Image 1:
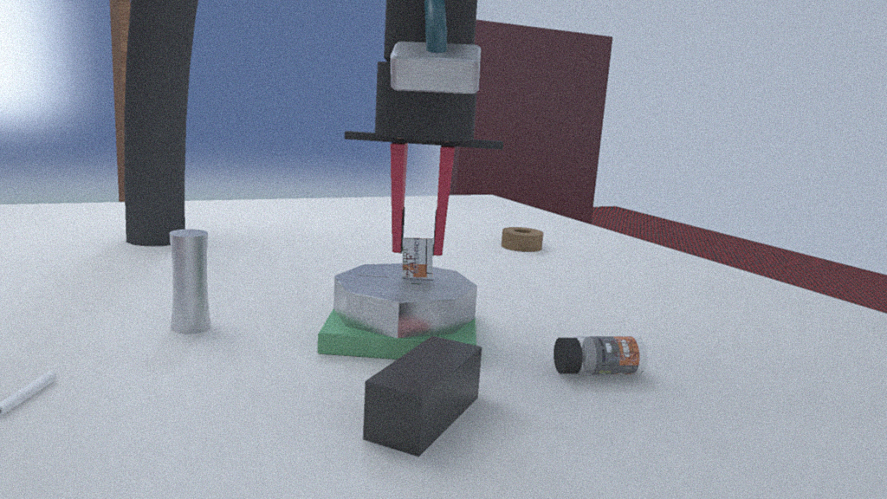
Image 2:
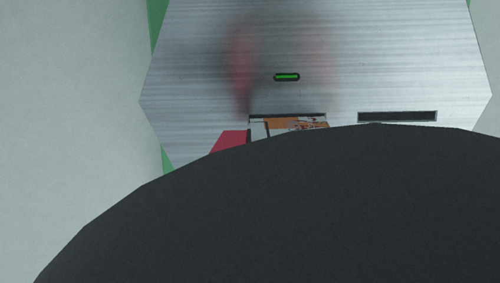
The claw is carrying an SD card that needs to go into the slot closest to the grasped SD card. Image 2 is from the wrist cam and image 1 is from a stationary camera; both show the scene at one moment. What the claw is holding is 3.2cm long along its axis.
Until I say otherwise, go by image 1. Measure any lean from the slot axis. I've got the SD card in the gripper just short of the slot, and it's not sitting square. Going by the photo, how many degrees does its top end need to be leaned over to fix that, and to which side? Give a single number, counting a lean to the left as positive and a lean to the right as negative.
-2°
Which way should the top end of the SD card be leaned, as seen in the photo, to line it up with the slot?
Right
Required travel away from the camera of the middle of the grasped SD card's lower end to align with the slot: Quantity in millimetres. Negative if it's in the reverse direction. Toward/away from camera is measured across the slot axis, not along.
0.0
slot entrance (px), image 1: (417, 279)
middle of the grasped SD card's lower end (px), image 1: (417, 277)
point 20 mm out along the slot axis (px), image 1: (418, 254)
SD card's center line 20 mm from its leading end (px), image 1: (417, 252)
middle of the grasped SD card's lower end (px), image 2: (286, 120)
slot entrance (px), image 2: (286, 118)
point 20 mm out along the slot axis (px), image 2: (290, 140)
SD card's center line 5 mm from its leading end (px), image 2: (288, 125)
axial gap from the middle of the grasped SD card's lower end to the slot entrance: 1.5 mm
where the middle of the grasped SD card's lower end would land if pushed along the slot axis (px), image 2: (286, 118)
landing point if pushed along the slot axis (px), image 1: (417, 279)
